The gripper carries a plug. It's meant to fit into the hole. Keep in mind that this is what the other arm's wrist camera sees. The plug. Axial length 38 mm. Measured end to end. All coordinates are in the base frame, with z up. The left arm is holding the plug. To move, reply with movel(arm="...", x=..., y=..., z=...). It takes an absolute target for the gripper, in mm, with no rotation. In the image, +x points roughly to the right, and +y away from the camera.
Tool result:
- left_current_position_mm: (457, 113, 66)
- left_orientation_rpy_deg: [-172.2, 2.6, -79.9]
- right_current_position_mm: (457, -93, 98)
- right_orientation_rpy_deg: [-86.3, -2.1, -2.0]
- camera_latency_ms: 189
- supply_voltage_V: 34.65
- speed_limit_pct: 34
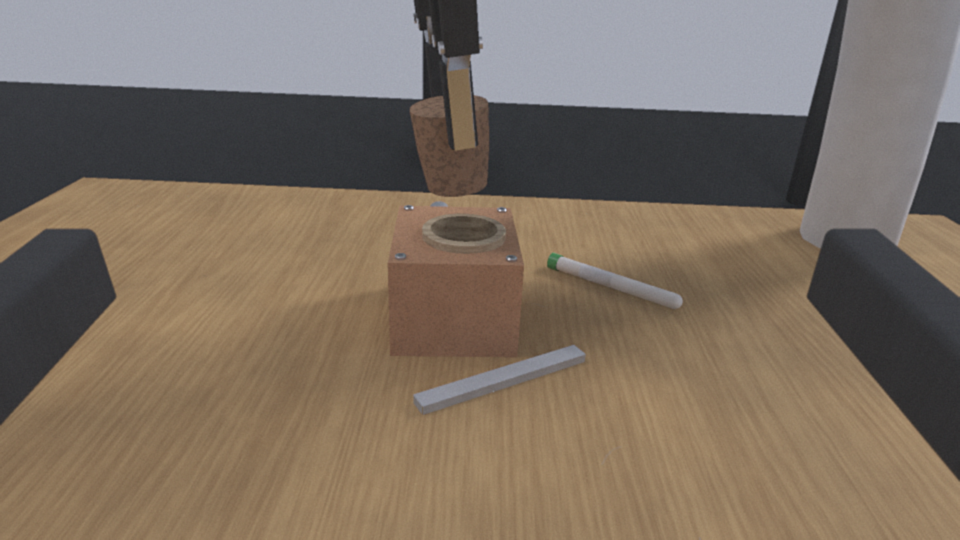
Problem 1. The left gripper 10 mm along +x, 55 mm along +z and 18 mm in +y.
movel(arm="left", x=467, y=131, z=121)
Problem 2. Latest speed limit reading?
34%
